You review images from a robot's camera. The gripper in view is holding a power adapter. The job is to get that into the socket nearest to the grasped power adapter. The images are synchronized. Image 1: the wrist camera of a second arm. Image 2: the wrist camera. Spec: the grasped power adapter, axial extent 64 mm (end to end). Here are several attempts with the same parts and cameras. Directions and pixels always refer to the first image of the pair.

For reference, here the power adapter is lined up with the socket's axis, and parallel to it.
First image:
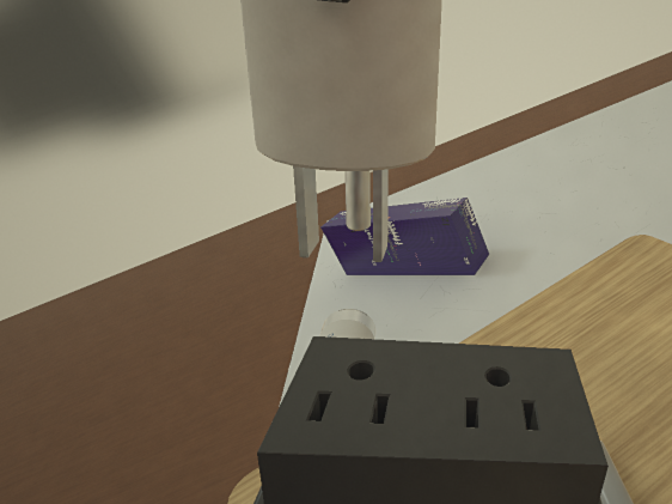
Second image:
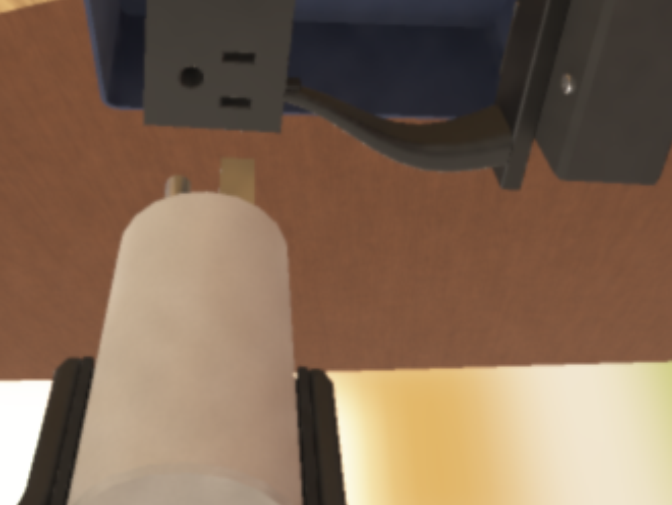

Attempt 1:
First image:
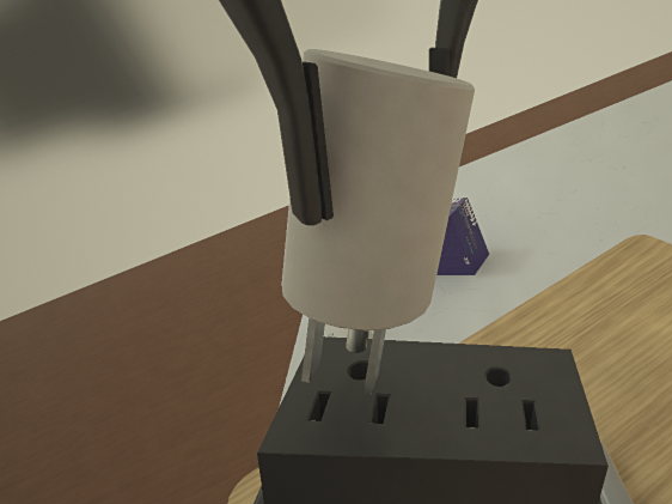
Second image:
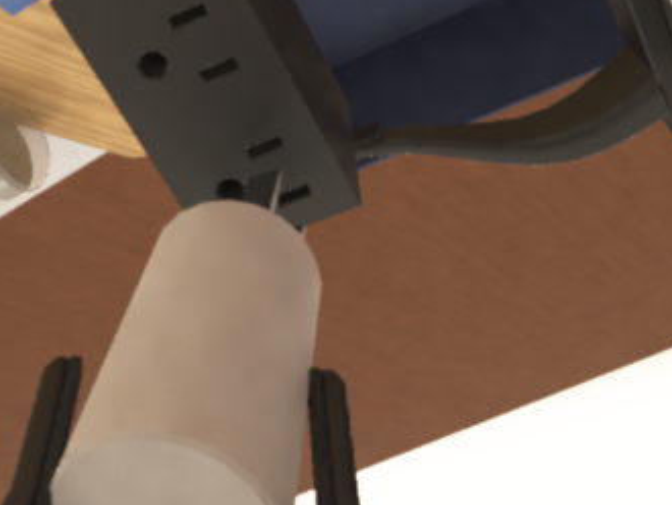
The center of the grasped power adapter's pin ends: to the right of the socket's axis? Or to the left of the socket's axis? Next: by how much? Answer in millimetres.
left, 1.4 mm

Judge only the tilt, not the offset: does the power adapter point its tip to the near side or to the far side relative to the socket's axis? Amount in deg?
near side, 2°

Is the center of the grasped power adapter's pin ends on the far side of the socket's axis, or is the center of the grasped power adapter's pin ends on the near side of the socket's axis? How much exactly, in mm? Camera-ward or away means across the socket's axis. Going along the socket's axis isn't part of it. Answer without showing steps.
far side, 1.5 mm

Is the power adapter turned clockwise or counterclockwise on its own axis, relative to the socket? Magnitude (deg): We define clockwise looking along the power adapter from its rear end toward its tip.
clockwise, 4°
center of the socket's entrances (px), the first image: (355, 388)
